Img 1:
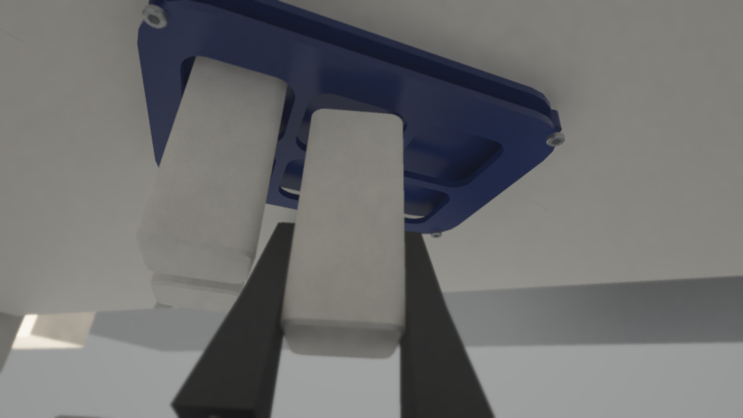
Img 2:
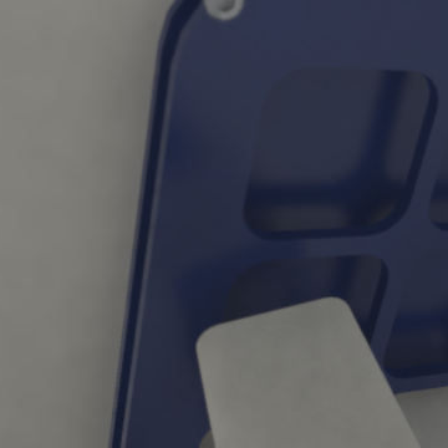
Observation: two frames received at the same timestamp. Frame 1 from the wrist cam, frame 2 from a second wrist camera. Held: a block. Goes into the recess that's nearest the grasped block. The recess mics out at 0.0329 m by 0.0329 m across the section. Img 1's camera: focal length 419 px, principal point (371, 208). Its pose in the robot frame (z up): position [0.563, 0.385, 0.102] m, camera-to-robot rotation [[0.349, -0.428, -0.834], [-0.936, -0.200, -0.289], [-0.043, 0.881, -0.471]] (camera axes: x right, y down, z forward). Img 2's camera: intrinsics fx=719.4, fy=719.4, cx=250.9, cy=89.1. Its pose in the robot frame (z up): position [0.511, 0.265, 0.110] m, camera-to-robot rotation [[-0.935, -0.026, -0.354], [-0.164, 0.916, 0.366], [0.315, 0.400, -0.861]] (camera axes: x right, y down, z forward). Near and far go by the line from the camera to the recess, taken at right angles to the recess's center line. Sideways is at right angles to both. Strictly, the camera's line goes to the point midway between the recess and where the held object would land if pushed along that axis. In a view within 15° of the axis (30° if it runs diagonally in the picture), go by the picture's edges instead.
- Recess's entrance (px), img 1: (349, 134)
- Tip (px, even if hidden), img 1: (355, 140)
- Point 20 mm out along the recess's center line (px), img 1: (345, 184)
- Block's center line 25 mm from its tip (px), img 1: (351, 207)
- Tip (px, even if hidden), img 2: (277, 364)
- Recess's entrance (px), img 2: (301, 329)
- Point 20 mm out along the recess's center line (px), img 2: (346, 411)
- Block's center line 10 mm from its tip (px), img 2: (293, 410)
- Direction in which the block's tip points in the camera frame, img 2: [-0.23, -0.41, 0.88]
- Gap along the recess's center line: 8.3 mm
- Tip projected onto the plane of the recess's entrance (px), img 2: (262, 332)
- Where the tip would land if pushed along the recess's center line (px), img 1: (357, 120)
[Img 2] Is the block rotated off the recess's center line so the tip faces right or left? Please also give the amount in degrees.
5° right
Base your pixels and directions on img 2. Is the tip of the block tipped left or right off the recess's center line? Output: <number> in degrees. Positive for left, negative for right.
-5
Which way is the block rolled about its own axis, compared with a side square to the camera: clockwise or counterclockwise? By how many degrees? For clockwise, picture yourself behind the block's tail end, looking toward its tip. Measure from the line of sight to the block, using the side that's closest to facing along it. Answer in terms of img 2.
9° clockwise
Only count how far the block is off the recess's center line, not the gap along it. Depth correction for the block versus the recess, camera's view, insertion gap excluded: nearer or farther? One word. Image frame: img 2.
farther
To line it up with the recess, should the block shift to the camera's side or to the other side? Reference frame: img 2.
the other side
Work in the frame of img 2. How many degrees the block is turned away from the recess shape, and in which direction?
16° counterclockwise
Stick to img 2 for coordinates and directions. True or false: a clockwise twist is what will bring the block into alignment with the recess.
True
